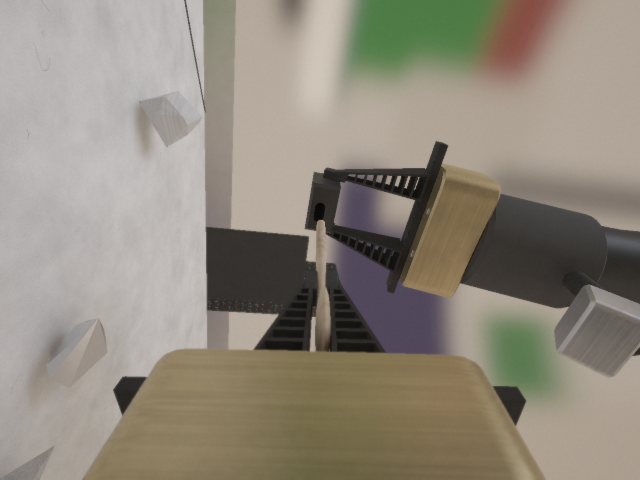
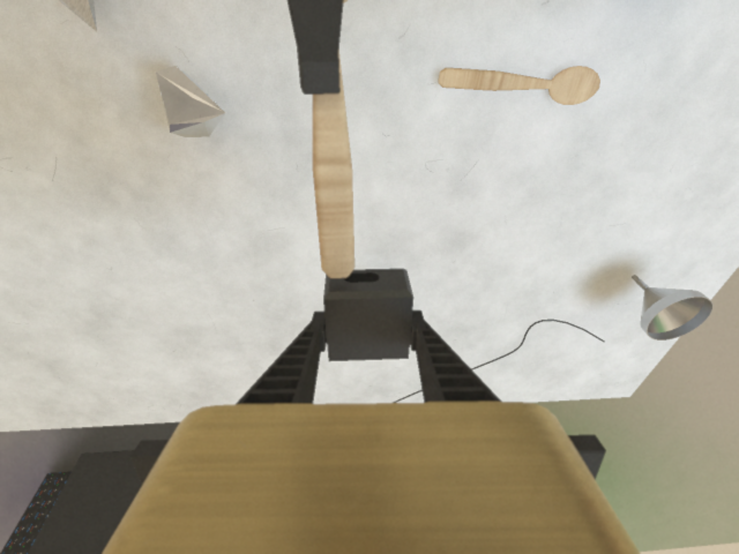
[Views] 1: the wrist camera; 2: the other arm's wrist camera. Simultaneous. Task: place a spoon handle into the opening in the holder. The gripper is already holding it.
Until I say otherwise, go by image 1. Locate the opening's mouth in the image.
[319, 212]
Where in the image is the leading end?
[320, 226]
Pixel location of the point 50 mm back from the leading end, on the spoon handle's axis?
[321, 258]
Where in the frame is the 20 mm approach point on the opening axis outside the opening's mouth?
[318, 222]
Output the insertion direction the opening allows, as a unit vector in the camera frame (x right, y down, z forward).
[0.02, -0.41, 0.91]
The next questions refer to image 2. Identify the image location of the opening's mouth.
[361, 277]
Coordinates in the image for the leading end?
[338, 275]
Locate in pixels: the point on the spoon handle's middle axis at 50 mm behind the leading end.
[331, 152]
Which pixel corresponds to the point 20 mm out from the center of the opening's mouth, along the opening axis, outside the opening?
[361, 235]
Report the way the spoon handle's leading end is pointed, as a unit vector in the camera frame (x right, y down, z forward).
[0.00, 0.82, 0.57]
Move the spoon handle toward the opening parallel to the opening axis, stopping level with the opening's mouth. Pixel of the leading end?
[339, 281]
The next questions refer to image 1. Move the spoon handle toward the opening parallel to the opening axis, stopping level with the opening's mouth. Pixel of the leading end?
[320, 225]
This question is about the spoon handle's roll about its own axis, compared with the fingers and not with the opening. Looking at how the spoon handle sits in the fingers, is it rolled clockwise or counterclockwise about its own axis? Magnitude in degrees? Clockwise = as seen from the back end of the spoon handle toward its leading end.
Clockwise, 4°
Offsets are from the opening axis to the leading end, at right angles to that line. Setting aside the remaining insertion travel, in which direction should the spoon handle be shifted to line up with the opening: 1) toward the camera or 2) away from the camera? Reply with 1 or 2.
1
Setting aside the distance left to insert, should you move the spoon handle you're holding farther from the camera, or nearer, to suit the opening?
Nearer
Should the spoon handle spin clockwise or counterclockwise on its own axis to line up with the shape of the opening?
Clockwise
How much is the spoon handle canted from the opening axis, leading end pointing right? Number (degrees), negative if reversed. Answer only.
-1
